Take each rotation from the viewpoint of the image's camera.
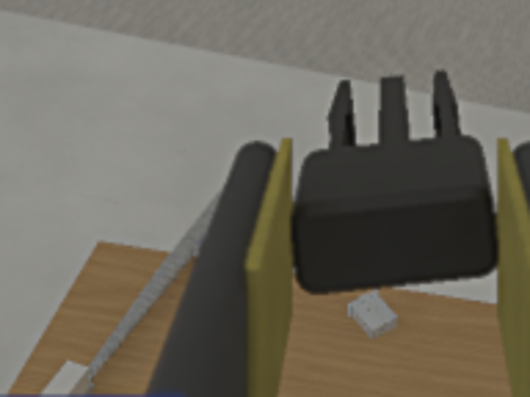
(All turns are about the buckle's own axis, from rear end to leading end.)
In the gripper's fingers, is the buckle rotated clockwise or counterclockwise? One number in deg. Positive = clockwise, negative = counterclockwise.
-6
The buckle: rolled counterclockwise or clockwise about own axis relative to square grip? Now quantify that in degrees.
counterclockwise, 6°
